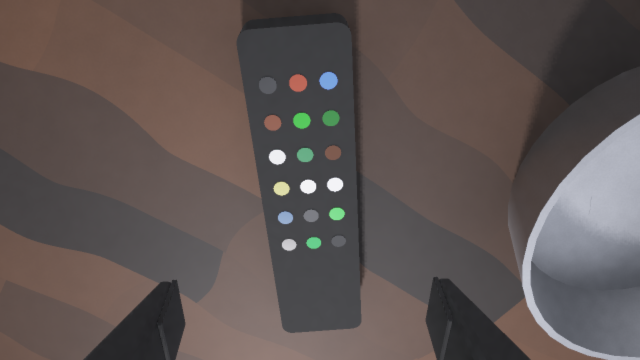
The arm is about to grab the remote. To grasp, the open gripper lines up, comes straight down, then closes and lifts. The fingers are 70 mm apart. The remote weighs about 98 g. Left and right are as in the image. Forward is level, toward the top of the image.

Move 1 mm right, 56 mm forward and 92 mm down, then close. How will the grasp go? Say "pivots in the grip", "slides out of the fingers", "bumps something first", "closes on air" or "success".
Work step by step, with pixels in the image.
Open fingertips: [216, 22] and [394, 23]
Their height above the table: 6 mm
Way in: clear.
The fingers overlap it by 11 mm from their tips.
Width at the pads: 42 mm
Once gripped, the pads press on it head-on.
Weight: about 98 g
Center of mass: [310, 198], 79 mm horizontally from the middle of where it's gripped
The pads can hold that.
Answer: success

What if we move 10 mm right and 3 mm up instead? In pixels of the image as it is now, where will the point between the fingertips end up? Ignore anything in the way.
[340, 308]

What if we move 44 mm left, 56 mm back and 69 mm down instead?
[214, 281]
